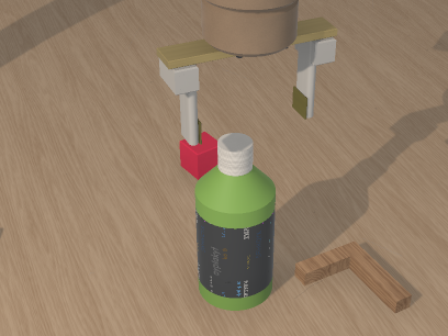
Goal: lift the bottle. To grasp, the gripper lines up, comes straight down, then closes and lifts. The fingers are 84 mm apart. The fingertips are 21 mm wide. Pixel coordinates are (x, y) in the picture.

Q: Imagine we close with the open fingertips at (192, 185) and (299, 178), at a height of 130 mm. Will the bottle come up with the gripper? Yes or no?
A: No
